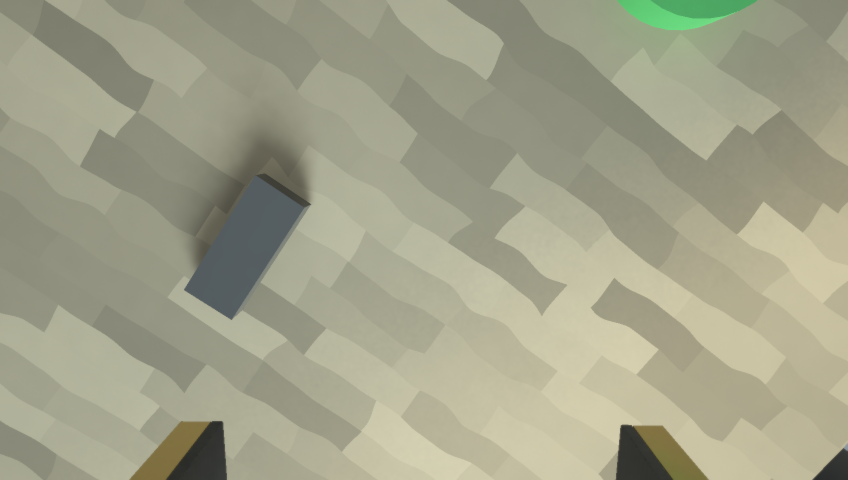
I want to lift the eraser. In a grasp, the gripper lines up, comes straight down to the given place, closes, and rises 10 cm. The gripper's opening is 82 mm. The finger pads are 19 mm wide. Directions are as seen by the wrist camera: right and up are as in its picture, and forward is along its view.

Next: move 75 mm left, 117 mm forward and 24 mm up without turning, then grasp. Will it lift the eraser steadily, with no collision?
Yes
